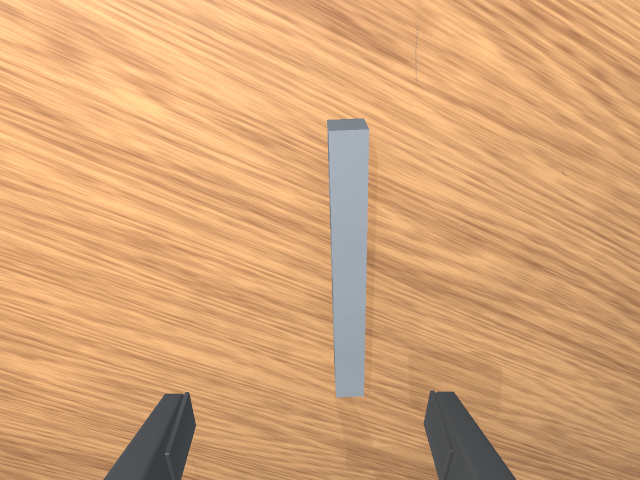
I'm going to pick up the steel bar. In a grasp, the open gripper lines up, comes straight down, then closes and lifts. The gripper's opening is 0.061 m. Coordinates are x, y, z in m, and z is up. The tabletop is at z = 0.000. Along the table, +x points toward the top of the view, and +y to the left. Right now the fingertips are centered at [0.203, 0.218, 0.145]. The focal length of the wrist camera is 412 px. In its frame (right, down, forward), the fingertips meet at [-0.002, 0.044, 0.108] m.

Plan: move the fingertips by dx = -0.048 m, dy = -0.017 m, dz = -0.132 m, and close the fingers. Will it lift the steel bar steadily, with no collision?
Yes
